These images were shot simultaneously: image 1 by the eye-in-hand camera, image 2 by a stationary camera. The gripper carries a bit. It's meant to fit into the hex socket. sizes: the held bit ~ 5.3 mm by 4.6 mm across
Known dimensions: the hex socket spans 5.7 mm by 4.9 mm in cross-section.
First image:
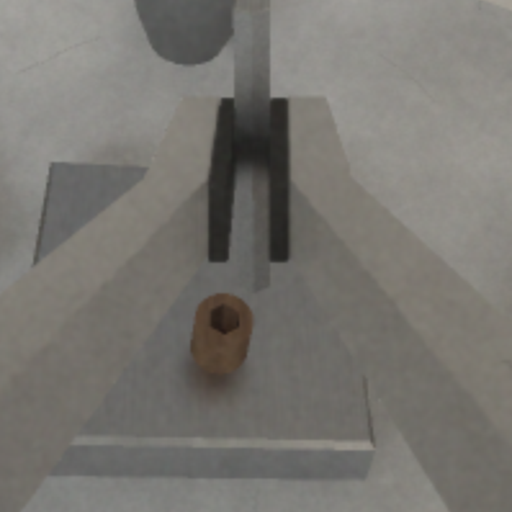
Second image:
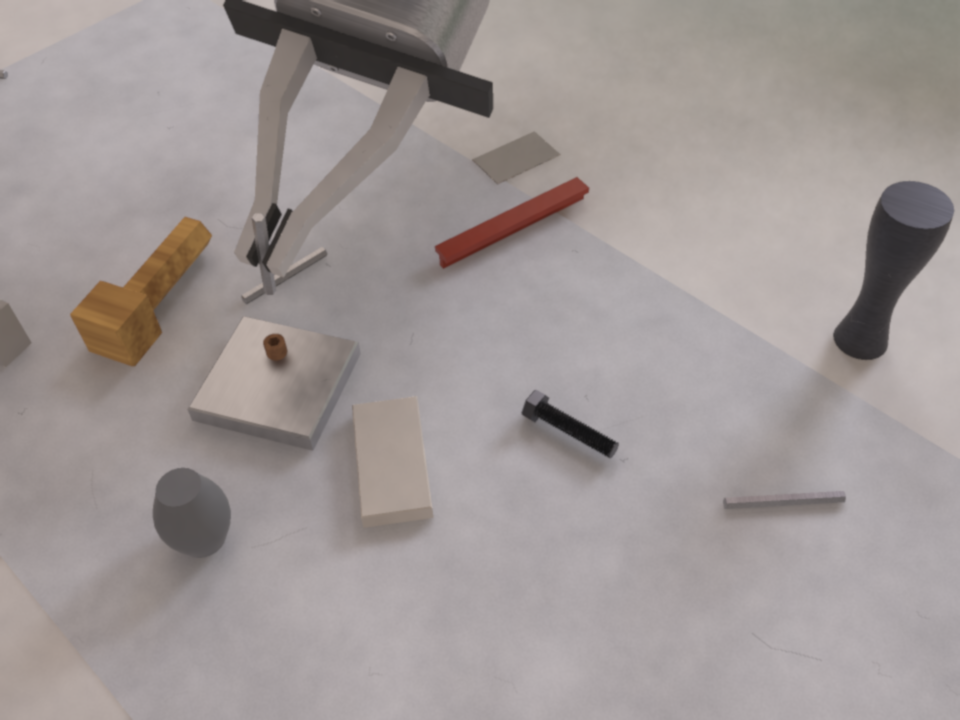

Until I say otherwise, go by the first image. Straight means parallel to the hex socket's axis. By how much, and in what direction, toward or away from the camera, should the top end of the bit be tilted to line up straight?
3° toward the camera
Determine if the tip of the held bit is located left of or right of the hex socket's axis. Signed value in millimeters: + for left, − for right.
-3.3
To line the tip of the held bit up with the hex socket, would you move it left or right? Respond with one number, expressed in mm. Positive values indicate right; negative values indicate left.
-3.3
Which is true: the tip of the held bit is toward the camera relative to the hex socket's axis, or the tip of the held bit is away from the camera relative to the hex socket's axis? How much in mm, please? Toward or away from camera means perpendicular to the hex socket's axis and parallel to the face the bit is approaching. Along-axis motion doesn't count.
Toward, 9.1 mm
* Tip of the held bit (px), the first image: x=253, y=280
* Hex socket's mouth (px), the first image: x=224, y=318
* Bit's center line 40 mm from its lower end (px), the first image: x=252, y=56
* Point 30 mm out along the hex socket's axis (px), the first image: x=248, y=191
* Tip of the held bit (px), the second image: x=270, y=291
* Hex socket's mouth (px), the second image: x=273, y=341
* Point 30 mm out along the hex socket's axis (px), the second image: x=260, y=295
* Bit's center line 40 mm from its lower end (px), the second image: x=260, y=230
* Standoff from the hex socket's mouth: 22.3 mm
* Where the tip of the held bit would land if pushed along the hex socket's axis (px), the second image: x=279, y=325
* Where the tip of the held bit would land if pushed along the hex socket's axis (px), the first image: x=234, y=374
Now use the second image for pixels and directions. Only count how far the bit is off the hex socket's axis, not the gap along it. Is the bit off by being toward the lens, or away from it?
Away from the lens, 8.6 mm.
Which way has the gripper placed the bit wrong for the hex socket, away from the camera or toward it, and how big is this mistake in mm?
Away from the camera, 8.6 mm.
